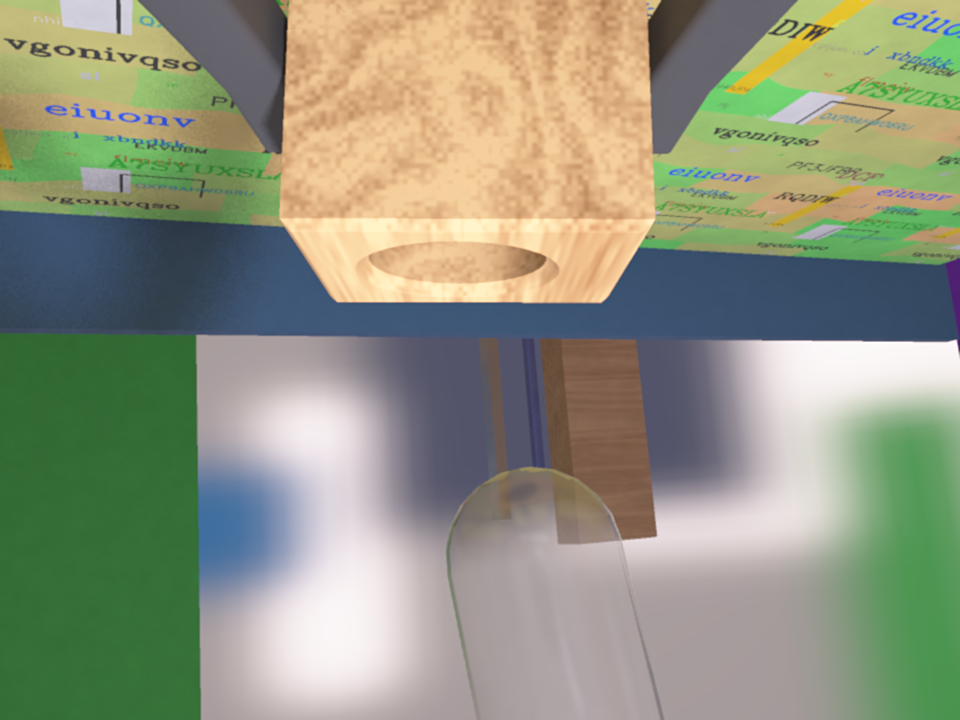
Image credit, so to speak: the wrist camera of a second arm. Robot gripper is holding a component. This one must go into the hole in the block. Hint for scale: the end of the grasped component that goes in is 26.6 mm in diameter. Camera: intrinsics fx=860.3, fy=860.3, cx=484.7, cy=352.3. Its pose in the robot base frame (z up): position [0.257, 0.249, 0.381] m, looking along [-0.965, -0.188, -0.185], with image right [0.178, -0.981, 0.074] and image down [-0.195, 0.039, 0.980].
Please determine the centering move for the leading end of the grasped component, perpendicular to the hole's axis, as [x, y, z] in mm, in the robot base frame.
[1.4, 9.1, -0.6]
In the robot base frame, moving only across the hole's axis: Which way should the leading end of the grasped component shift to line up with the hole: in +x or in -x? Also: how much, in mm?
+x, 1.4 mm
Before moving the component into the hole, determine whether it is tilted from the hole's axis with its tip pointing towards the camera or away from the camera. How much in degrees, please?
away, 2 degrees
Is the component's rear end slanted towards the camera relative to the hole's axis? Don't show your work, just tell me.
yes
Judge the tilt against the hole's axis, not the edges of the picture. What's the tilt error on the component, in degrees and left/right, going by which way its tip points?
12° left
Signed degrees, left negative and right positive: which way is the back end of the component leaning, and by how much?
+12°
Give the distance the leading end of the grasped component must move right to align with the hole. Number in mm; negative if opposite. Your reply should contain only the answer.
-8.8
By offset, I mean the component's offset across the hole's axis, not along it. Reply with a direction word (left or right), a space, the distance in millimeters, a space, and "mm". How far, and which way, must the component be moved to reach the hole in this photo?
left 8.8 mm
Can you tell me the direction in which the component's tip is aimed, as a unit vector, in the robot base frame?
[-0.05, 0.13, -0.99]
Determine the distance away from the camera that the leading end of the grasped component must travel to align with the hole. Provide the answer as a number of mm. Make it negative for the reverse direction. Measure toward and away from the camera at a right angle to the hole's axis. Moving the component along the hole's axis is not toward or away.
-3.0
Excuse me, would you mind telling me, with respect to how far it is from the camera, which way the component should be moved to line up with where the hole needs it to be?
Nearer the camera
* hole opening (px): [457, 272]
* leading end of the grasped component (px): [514, 470]
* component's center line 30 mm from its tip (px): [559, 673]
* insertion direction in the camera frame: [0.00, -0.98, 0.18]
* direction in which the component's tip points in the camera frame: [-0.21, -0.95, 0.21]
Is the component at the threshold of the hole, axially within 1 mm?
no
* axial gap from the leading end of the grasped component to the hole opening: 30.5 mm
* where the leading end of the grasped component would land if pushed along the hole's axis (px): [513, 277]
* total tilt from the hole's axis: 12 degrees
